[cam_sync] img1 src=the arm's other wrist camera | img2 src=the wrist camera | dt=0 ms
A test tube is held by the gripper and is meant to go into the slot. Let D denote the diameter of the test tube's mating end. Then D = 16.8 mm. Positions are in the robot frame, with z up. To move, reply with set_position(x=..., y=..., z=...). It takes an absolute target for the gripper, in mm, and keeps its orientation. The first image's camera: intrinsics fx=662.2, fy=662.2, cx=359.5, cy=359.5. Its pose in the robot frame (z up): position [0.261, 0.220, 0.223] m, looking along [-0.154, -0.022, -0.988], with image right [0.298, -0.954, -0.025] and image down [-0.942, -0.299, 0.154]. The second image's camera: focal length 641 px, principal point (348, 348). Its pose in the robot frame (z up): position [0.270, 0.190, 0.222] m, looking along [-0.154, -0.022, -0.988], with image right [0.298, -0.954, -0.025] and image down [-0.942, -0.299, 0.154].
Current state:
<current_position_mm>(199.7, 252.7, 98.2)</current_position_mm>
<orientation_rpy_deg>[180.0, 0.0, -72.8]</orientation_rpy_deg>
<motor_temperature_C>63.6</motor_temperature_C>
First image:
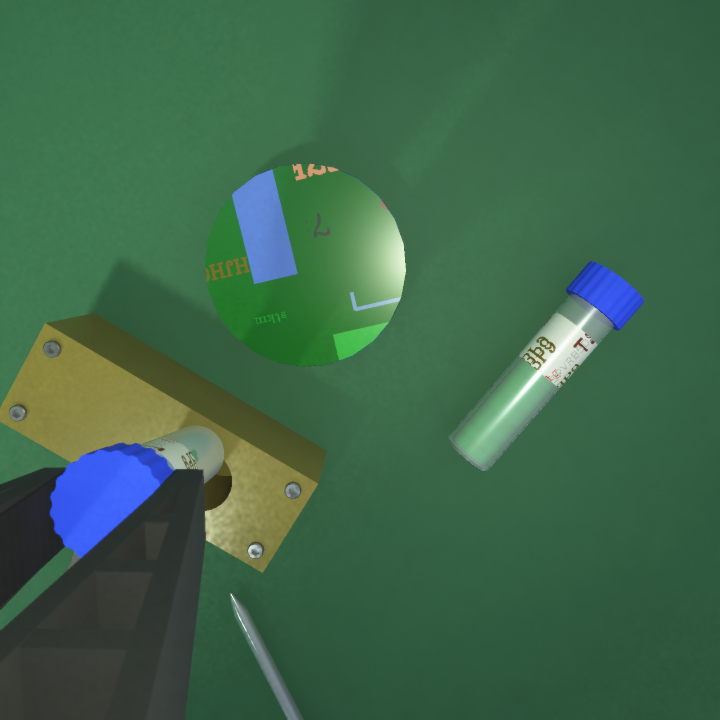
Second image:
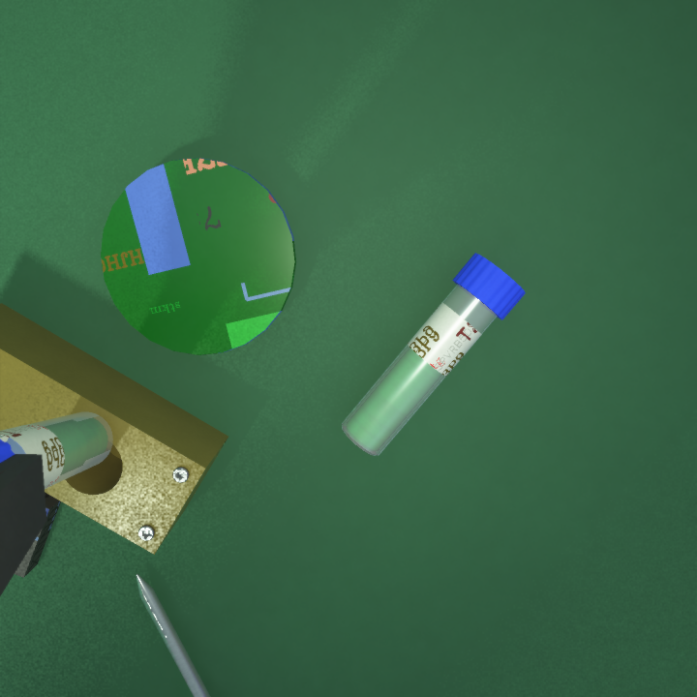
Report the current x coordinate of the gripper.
199.7 mm

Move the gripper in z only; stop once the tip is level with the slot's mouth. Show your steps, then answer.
Now at (199.7, 252.7, 98.2)
Move by (0.0, 0.0, -1.4)
x: 199.7 + 0.0 = 199.7
y: 252.7 + 0.0 = 252.7
z: 98.2 - 1.4 = 96.8
Final answer: set_position(x=199.7, y=252.7, z=96.8)
